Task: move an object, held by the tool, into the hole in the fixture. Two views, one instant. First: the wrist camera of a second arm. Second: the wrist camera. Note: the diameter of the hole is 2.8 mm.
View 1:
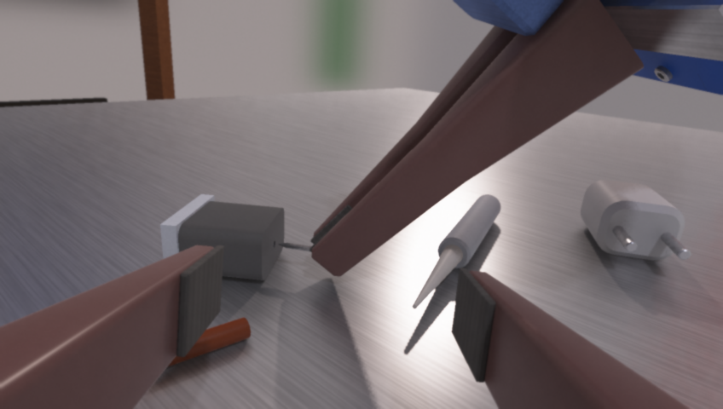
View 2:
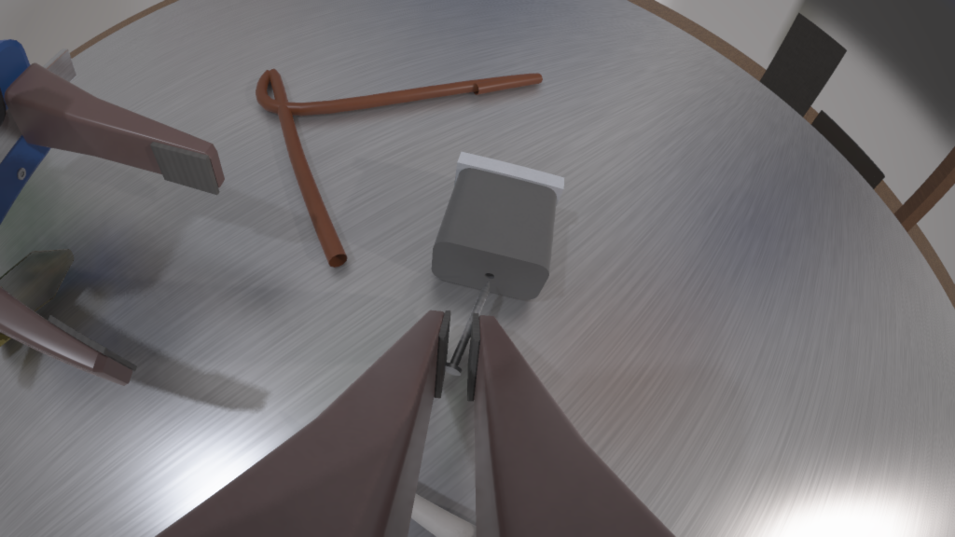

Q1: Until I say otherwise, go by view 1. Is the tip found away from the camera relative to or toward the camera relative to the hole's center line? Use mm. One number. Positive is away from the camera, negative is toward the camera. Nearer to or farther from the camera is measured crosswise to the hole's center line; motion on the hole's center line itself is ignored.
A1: 0
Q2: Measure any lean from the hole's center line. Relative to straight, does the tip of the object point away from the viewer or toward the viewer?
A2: away
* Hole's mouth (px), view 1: (274, 244)
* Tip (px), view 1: (278, 244)
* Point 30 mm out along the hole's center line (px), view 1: (354, 252)
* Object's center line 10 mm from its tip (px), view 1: (303, 247)
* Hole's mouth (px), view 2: (489, 276)
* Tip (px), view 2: (489, 280)
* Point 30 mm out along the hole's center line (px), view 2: (466, 380)
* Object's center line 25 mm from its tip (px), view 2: (455, 361)
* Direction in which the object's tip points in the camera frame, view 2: [0.34, -0.75, 0.57]
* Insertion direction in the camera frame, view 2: [0.20, -0.81, 0.55]
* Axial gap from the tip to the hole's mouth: 2 mm
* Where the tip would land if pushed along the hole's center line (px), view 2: (490, 275)
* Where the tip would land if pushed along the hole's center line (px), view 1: (274, 243)
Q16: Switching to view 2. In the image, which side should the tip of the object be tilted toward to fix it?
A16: Left
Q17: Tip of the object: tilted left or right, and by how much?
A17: Right by 9°
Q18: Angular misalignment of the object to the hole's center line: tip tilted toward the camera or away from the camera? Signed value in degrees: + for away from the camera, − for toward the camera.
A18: 2
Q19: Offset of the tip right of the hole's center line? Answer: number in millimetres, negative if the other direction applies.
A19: 0
